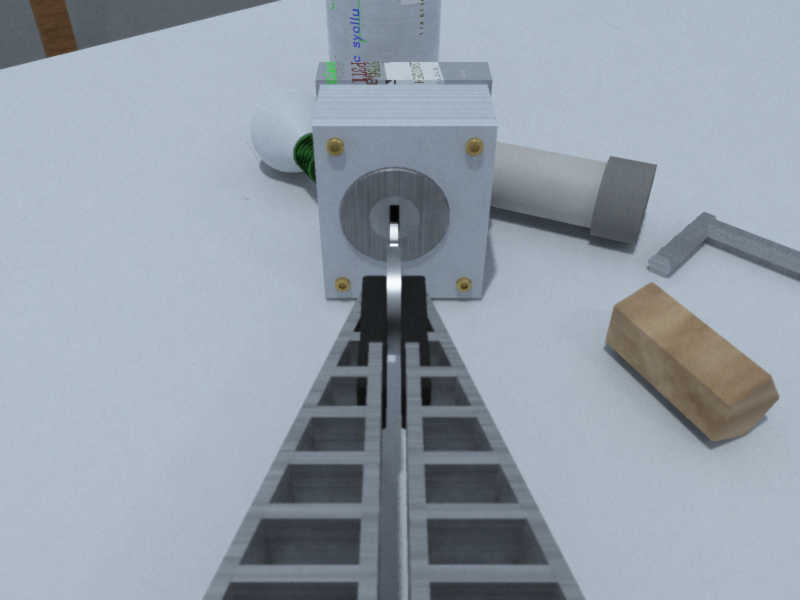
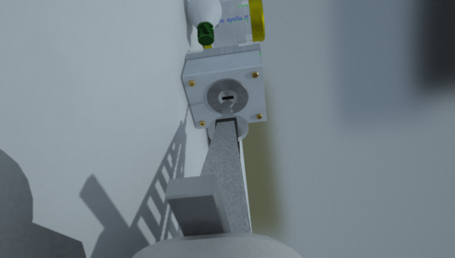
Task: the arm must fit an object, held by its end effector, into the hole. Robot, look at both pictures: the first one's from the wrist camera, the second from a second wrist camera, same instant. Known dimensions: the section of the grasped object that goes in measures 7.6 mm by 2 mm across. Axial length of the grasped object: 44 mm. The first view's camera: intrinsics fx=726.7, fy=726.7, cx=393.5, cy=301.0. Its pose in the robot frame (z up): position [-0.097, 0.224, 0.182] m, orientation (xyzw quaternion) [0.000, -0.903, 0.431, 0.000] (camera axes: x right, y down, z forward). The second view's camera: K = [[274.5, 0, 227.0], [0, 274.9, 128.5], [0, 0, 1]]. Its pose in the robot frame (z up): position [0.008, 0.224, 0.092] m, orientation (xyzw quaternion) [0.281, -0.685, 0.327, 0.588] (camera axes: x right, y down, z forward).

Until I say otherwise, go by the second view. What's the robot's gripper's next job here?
It's lined up and straight, so push it straight in.
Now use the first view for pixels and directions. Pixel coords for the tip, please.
x=393, y=226
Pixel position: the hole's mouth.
x=394, y=218
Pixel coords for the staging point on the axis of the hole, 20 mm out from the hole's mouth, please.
x=394, y=261
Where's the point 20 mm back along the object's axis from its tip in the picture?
x=393, y=270
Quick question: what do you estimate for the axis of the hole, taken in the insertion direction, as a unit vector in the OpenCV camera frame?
[0.00, -0.63, 0.78]
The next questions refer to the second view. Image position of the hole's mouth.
x=227, y=97
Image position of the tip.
x=227, y=100
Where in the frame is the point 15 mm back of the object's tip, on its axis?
x=227, y=113
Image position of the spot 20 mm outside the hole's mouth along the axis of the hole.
x=227, y=114
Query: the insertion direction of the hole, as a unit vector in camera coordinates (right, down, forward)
[0.00, -0.63, 0.78]
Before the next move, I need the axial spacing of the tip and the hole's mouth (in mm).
4.0
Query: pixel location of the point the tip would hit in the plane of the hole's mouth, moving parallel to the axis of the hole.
x=227, y=97
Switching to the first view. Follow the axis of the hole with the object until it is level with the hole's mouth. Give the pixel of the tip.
x=393, y=218
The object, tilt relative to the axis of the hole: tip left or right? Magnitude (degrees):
0°
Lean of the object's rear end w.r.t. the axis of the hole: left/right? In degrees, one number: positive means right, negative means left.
0
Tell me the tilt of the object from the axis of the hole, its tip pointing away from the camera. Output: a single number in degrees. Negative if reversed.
0
